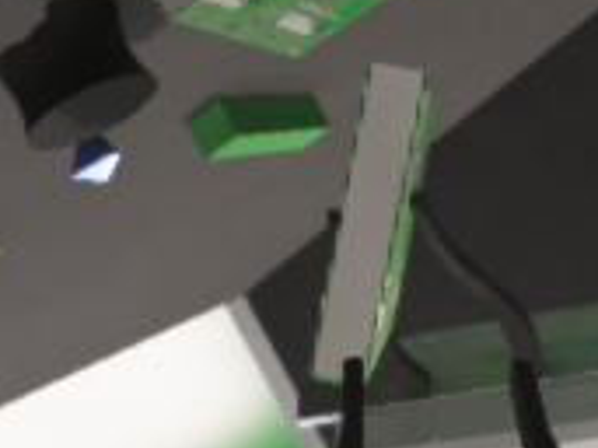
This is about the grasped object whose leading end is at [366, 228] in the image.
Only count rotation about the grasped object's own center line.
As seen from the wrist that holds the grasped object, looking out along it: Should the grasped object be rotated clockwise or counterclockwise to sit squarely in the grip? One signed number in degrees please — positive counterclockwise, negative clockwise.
-23.5
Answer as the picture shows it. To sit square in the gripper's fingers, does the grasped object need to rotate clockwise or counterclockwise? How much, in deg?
counterclockwise, 23.5°
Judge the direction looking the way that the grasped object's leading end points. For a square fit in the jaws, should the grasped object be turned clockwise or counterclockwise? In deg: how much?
clockwise, 23.5°
